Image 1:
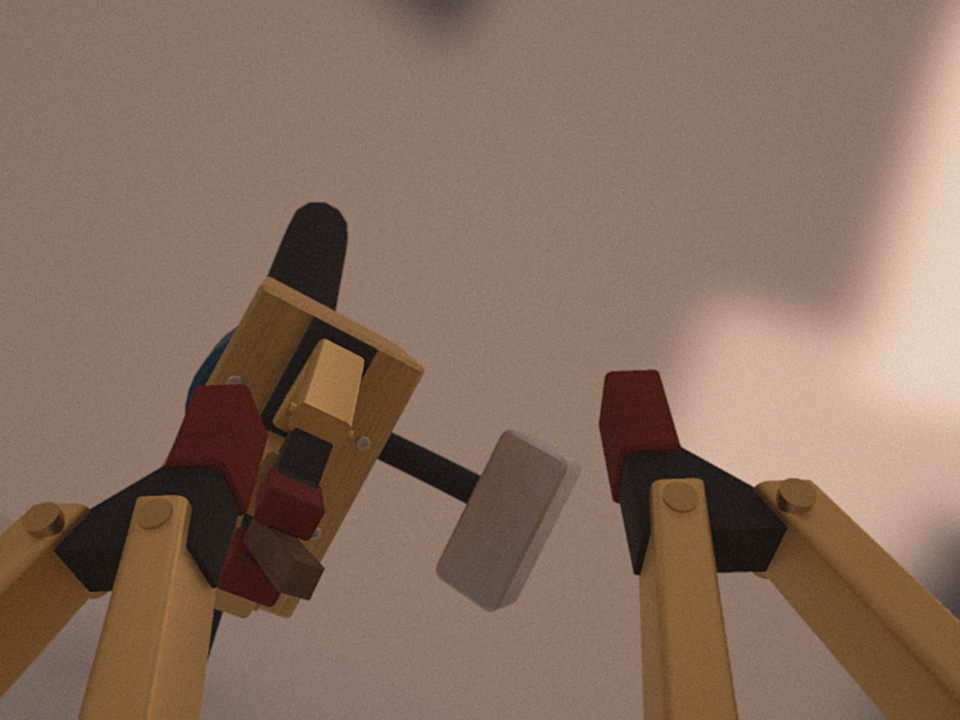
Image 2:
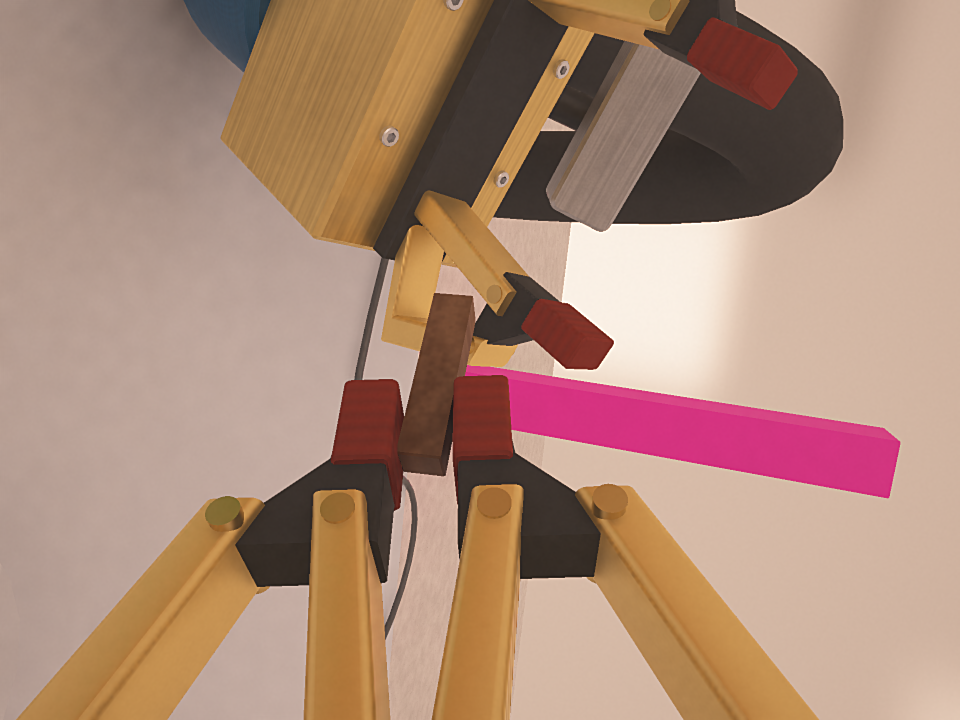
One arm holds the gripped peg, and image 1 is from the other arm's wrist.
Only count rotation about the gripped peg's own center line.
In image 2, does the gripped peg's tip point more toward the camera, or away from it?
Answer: away
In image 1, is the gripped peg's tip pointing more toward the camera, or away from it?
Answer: toward
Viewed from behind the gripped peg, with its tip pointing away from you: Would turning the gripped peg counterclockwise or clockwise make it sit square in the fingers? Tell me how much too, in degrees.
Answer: clockwise, 2°
